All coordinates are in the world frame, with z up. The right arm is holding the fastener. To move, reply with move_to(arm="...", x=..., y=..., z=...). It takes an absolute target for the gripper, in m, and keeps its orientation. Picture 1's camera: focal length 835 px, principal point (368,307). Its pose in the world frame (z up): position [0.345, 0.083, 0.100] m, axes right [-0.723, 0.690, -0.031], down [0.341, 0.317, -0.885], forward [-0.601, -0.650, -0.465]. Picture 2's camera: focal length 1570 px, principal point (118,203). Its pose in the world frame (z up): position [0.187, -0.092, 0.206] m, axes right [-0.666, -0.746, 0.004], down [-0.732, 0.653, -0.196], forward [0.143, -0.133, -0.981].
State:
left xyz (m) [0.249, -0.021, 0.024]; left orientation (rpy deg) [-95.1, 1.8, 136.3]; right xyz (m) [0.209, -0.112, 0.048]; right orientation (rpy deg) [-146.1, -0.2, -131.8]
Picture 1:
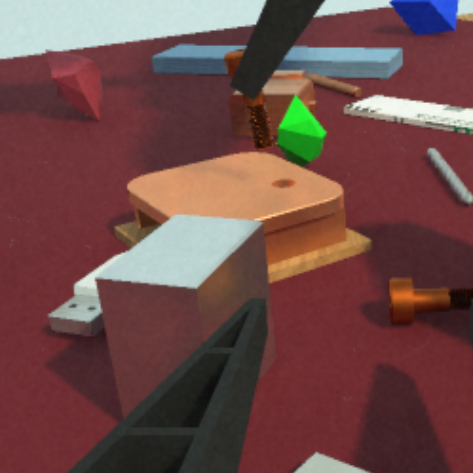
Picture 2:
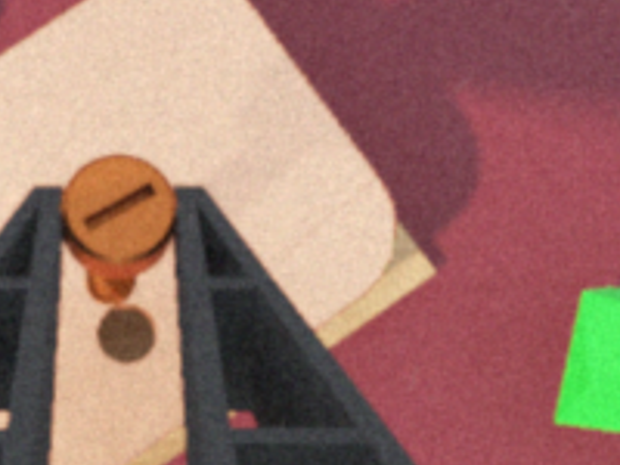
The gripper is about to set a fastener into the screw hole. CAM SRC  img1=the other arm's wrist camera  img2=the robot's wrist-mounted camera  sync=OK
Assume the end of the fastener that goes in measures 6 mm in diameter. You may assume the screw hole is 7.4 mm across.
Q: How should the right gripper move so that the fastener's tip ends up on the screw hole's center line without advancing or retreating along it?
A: move_to(arm="right", x=0.204, y=-0.110, z=0.048)
